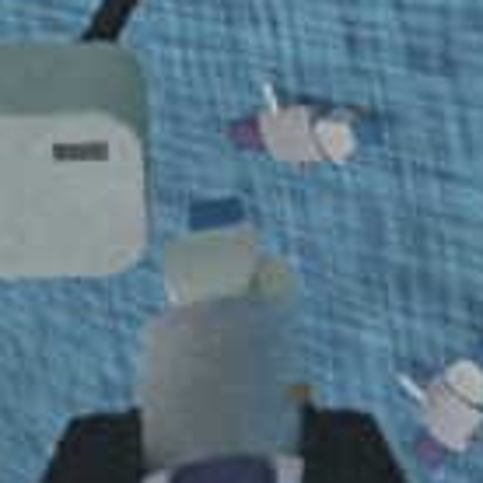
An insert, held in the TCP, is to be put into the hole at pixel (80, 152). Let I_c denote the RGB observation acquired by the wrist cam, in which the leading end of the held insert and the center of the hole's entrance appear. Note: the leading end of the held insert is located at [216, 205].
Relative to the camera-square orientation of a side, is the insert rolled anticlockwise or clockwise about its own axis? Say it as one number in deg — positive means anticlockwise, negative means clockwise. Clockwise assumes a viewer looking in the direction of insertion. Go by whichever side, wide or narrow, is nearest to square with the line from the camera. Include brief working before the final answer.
Across its tip, its midline runs from [191, 210] to [241, 200]
Square to the camera, that would run from [190, 205] to [242, 205]
So it's rolled about 12° anticlockwise
So: 12
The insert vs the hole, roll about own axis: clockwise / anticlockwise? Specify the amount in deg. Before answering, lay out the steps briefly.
Across its tip, its midline runs from [191, 210] to [241, 200]
Matched to the hole, that would run from [190, 205] to [242, 204]
So it's rolled about 12° anticlockwise
So: Anticlockwise, 12°
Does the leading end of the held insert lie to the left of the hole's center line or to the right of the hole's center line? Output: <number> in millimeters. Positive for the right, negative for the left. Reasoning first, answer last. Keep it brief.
Tip at [216, 205], hole at [80, 152]
Gap along the axis ≈ 9.2 mm
Pushed straight in, it lands at [213, 155]
Its miss has a component of 133.1 px to the right
Scale that way ≈ 8.72 px/mm
Offset = 133.1 / 8.72 = 15.3 mm
So: 15.3
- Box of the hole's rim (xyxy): [52, 141, 109, 162]
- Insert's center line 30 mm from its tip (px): [220, 415]
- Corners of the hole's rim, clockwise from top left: [52, 143], [107, 141], [109, 160], [53, 162]
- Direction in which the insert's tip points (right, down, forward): [0.00, -0.41, 0.91]
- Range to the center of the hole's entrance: 14.7 cm
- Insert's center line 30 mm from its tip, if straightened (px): [228, 422]
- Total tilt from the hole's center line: 2°
